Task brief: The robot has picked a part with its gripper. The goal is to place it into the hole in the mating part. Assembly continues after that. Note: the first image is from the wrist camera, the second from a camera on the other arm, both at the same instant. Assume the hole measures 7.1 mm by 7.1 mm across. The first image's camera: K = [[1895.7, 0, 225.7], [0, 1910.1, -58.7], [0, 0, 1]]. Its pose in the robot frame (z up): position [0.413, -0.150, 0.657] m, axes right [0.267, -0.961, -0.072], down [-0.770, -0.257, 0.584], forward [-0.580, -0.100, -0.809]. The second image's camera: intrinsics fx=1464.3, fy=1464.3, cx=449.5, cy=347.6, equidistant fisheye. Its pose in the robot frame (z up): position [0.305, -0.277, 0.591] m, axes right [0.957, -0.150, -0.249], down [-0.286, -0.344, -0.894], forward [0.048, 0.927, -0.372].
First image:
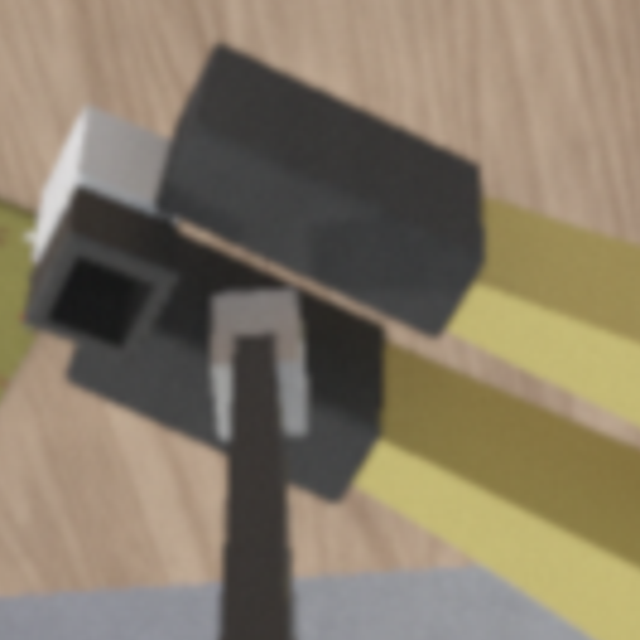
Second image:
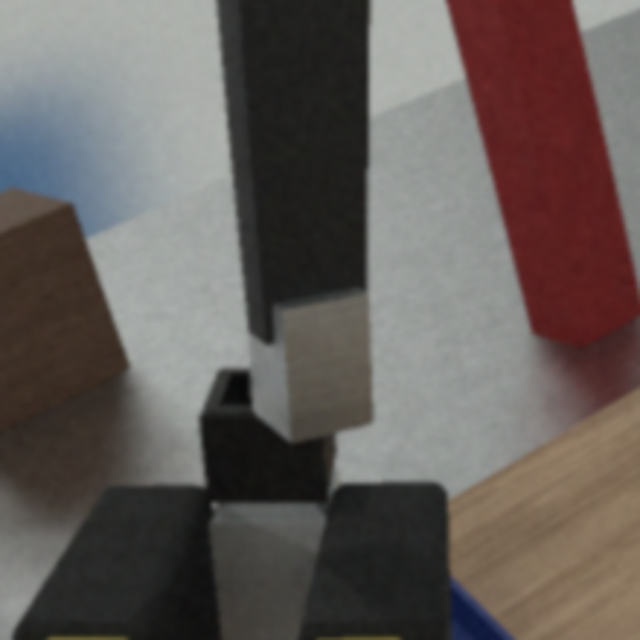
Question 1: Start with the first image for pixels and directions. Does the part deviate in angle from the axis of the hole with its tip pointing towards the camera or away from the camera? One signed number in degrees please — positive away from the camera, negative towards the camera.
1

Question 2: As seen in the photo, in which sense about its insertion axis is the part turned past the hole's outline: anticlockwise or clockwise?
anticlockwise

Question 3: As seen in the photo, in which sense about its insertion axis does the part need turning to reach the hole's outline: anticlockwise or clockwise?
clockwise

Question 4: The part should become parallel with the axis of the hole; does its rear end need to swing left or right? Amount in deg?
right, 1°
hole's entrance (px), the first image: [99, 302]
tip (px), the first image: [259, 325]
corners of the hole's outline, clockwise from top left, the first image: [77, 253], [156, 284], [121, 349], [44, 319]
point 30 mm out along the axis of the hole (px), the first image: [72, 551]
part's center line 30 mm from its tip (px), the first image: [260, 578]
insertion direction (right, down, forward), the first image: [0.00, -0.40, 0.92]
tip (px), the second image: [312, 419]
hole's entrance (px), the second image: [266, 388]
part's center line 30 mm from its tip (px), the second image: [294, 14]
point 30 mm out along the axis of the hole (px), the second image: [242, 28]
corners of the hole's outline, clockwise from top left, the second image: [230, 373], [313, 371], [305, 404], [218, 406]
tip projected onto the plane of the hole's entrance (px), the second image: [314, 450]
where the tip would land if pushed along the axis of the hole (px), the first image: [258, 307]
